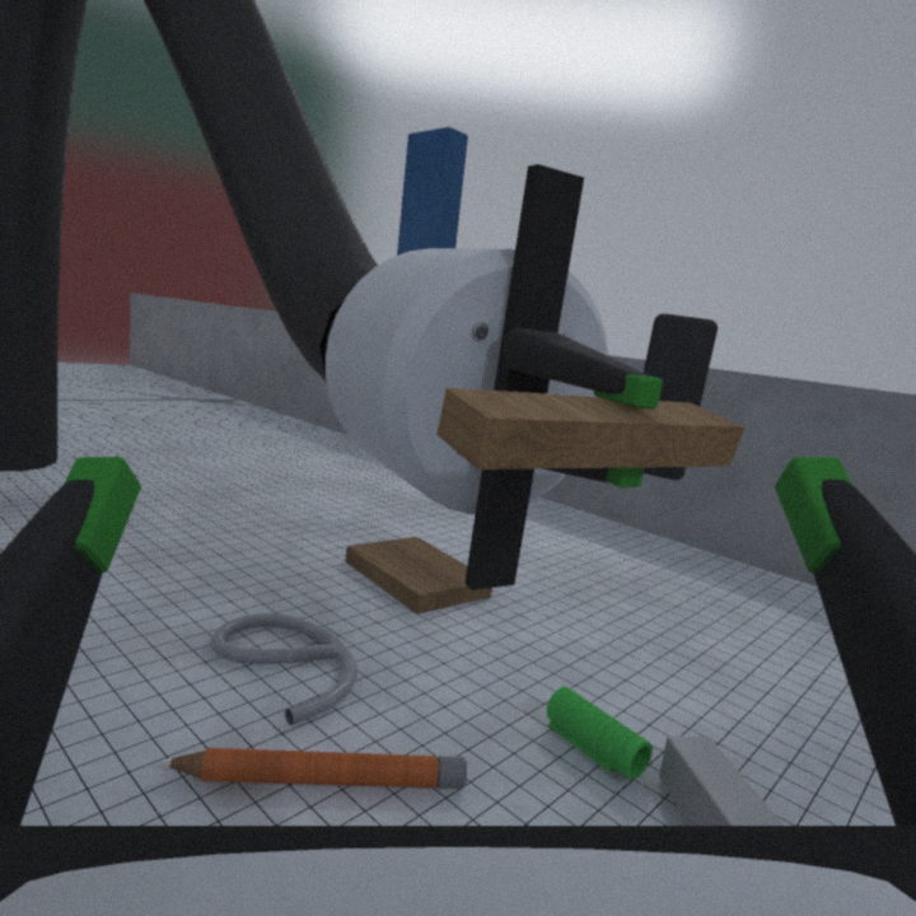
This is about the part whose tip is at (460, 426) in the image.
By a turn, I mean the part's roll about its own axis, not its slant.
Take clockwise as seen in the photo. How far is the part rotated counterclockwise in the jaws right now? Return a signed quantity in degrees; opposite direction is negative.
-8
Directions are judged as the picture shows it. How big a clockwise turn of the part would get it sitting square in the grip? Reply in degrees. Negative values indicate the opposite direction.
-8
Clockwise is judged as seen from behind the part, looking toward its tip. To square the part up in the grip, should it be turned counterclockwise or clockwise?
Clockwise
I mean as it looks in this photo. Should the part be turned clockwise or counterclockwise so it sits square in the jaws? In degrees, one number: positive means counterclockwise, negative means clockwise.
8
